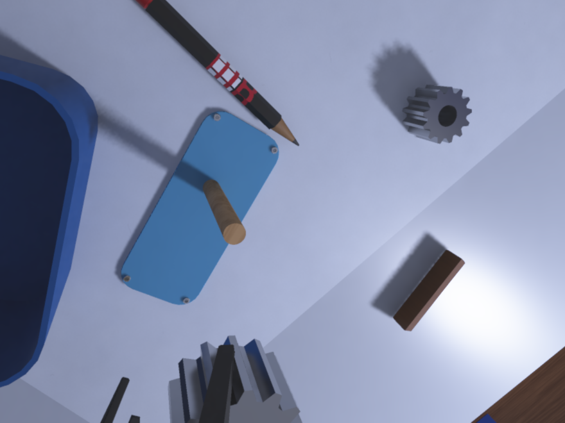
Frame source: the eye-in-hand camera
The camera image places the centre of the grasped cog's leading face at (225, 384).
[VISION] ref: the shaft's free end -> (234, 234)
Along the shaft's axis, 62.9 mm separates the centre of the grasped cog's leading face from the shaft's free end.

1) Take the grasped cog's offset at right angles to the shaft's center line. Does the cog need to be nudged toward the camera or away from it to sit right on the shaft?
Toward it
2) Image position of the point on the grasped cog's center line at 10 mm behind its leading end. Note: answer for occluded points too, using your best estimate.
(232, 410)
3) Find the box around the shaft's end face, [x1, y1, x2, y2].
[223, 223, 245, 244]
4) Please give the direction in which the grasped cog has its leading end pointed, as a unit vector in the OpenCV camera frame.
[-0.27, -0.29, 0.92]
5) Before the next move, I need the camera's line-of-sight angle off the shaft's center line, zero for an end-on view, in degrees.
25°
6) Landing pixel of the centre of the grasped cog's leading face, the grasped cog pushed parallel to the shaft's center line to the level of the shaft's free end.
(200, 280)
